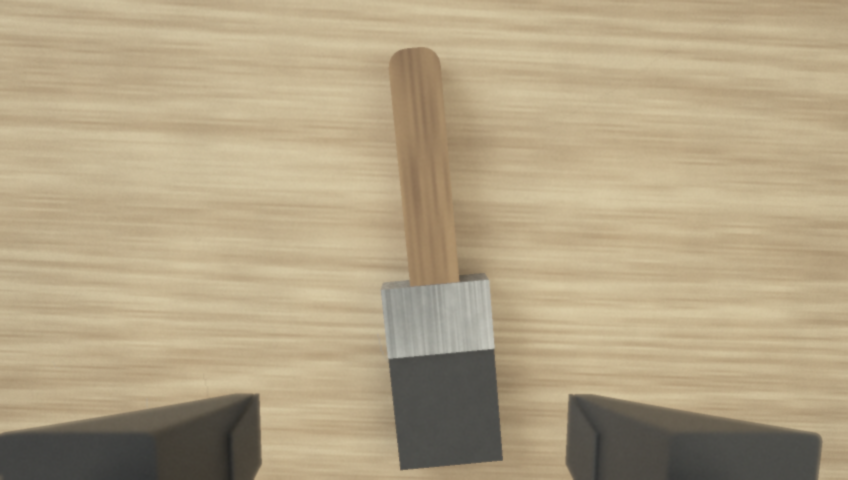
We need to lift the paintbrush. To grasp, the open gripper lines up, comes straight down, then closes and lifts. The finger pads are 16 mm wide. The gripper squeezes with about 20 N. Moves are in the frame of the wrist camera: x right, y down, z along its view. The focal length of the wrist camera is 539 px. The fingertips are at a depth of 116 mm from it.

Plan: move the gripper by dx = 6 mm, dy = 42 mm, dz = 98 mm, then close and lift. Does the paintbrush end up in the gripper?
Yes

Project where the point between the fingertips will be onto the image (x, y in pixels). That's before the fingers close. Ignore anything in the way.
[432, 448]

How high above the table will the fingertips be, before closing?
3 mm

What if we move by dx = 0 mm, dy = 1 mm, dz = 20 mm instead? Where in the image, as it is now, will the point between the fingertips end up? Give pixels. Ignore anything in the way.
[415, 407]

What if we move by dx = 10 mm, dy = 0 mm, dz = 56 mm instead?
[448, 367]

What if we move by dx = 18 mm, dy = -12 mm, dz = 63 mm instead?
[470, 327]

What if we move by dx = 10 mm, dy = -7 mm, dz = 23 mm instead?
[455, 369]
